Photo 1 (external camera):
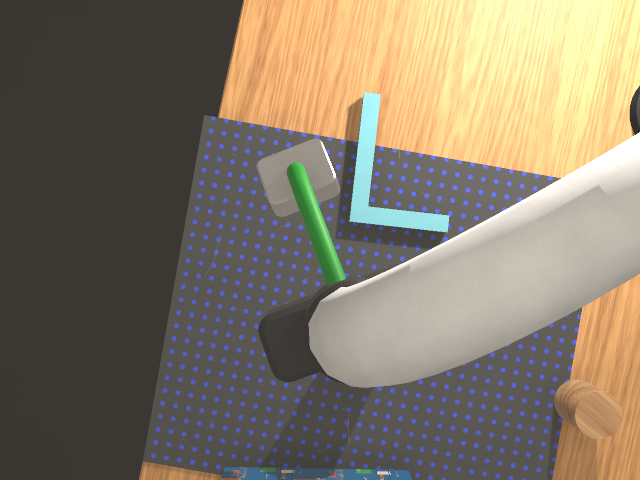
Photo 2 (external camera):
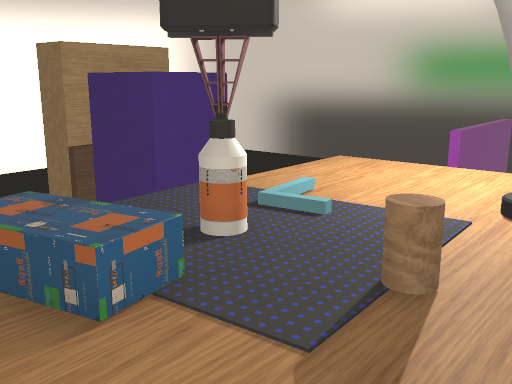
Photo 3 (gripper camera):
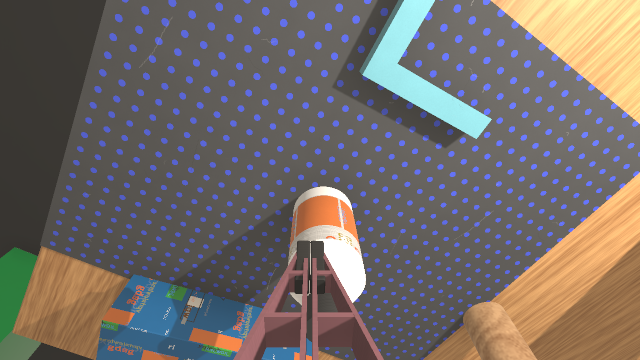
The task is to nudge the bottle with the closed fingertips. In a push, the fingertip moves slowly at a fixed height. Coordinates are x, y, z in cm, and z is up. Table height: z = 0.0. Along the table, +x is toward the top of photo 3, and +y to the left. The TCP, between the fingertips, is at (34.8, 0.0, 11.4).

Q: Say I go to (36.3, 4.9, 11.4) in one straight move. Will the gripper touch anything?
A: No.
